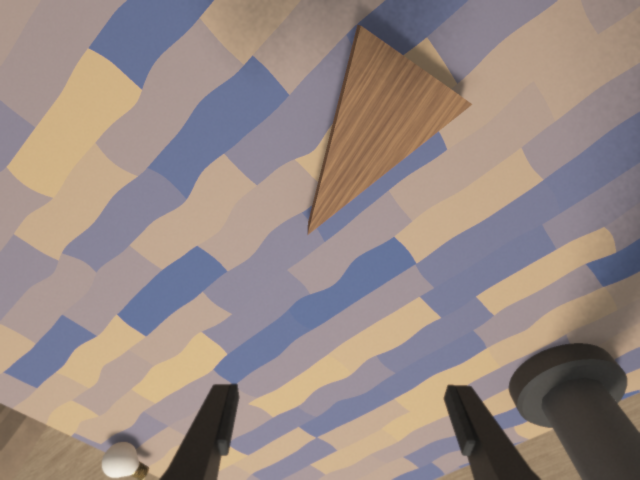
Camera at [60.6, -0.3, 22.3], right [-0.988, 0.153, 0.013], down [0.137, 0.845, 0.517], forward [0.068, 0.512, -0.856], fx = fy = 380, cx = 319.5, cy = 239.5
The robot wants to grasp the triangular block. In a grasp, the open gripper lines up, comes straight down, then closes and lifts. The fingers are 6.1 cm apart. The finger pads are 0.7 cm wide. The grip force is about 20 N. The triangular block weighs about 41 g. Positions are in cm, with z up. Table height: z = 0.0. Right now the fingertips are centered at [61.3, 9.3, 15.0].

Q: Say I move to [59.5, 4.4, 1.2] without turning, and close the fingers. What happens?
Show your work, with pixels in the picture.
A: Open fingertips: [291, 106] and [404, 108]
Their height above the table: 1.2 cm
Way in: a finger hits the triangular block at [408, 105].
Answer: A finger hits the triangular block on the way in.

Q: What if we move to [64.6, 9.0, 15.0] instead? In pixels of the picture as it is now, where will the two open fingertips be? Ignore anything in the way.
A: [126, 396] and [332, 397]
